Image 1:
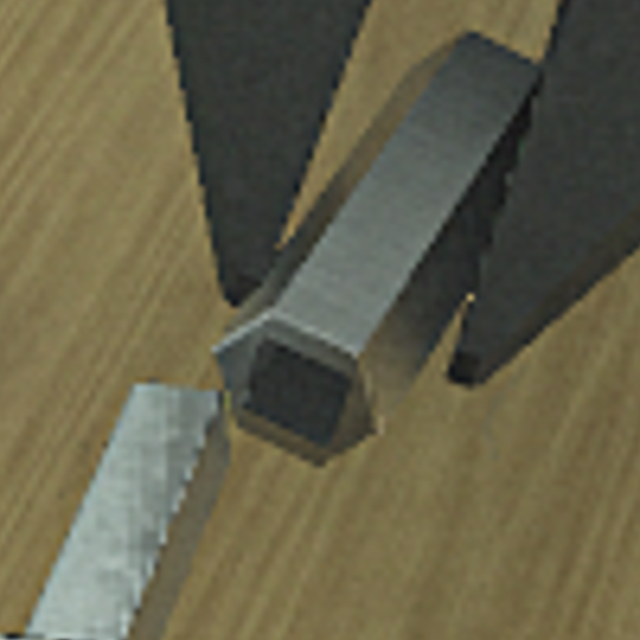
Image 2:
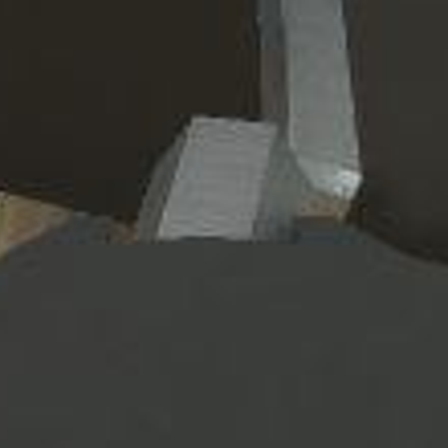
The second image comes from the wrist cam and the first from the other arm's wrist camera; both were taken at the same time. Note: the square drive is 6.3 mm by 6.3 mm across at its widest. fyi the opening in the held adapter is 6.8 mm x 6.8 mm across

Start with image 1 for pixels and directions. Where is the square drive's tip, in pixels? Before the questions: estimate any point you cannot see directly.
[187, 411]
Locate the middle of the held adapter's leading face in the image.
[295, 392]
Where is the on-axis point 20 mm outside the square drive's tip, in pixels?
[259, 238]
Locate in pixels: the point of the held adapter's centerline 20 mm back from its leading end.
[404, 228]
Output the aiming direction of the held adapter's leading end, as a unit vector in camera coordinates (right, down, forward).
[-0.38, 0.68, -0.63]
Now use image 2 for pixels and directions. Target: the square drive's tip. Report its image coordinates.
[314, 207]
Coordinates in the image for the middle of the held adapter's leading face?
[234, 176]
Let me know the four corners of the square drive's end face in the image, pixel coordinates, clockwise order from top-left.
[294, 174], [355, 190], [333, 238], [273, 223]
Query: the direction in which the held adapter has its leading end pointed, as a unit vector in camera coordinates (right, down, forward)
[0.17, -0.41, 0.89]
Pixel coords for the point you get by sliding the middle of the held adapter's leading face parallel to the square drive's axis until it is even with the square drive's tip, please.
[234, 167]
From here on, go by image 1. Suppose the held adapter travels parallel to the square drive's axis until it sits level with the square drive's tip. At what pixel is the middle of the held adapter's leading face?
[291, 402]
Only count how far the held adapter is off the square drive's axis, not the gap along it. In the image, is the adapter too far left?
No
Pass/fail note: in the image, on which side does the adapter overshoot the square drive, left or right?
Right
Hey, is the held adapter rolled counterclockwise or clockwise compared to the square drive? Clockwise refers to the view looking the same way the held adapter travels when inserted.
counterclockwise
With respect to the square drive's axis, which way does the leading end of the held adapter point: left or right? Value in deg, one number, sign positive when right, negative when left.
-9
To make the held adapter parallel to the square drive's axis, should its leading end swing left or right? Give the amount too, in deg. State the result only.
9° right
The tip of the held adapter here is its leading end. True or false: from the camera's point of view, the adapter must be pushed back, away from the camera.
True
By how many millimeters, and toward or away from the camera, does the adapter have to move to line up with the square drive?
4 mm away from the camera.
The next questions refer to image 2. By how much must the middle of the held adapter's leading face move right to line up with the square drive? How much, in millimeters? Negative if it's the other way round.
6
